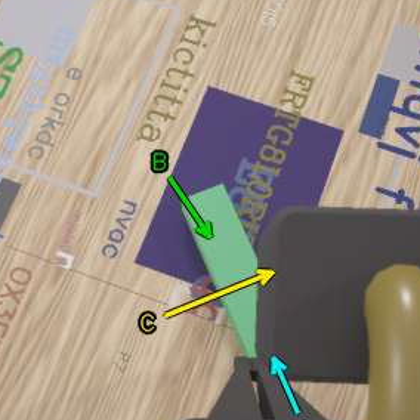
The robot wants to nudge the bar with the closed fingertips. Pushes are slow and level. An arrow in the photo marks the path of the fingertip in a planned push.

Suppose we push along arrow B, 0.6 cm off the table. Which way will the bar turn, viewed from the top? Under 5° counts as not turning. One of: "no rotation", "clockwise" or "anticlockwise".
no rotation
